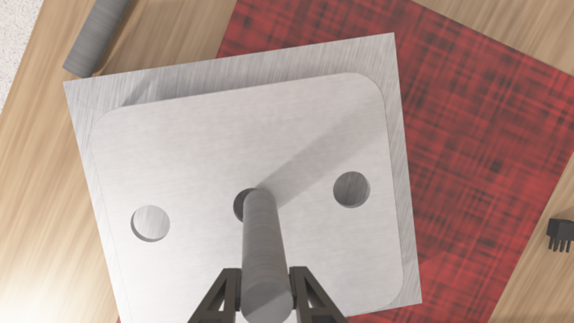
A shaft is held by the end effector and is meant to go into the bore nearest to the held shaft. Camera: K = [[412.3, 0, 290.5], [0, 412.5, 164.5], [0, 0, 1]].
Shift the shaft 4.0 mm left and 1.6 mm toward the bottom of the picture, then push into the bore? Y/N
No. Swing the shaft's back end 7° toward the top of the picture, pivoting on its tip. Then make that move, and guide it straight in.

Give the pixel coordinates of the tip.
(259,204)

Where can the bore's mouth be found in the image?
(252,206)

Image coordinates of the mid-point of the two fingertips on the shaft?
(265,273)

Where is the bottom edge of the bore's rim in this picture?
(252,225)

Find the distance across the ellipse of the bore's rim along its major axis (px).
39

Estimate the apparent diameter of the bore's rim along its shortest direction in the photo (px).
37

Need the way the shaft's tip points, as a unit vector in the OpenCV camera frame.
[-0.10, -0.28, 0.95]

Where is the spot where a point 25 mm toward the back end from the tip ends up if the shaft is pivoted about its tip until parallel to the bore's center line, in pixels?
(260,218)

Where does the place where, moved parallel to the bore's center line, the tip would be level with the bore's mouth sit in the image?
(259,203)

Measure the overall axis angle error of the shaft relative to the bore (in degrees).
7
